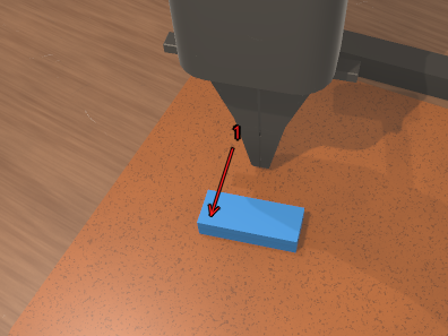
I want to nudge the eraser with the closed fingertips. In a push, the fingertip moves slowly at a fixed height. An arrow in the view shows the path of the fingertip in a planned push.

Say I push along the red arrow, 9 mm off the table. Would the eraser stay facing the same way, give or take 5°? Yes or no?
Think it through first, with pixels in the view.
The push goes from (232, 148) to (211, 215).
In the view, it goes mostly down.
The center of mass is at (251, 220).
The push's line passes left of the center of mass.
Pushing down, left of the center of mass, turns it counterclockwise.
Answer: No
